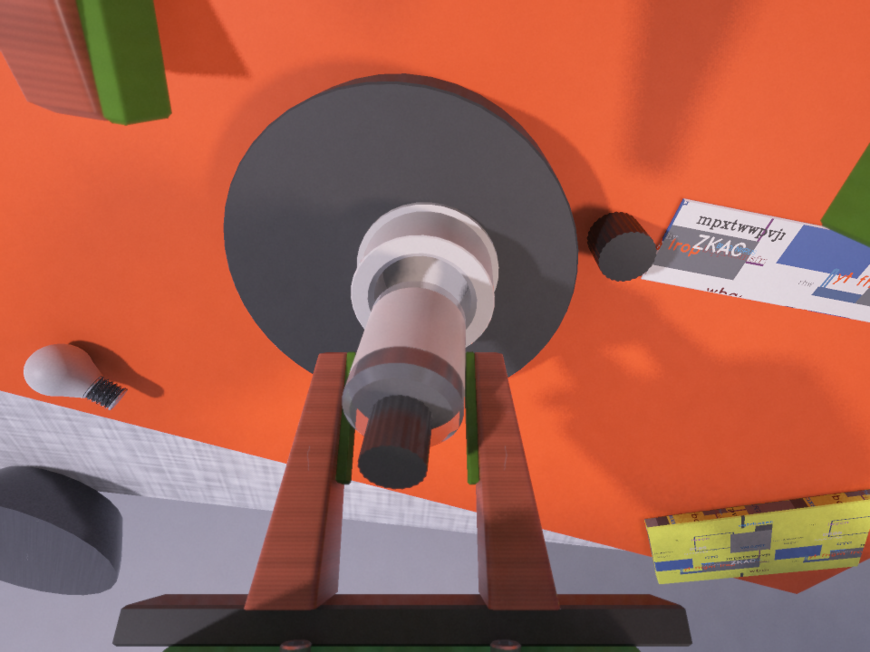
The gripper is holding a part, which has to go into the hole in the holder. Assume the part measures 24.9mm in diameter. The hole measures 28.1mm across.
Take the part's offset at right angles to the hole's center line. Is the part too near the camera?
Yes
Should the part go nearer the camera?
No
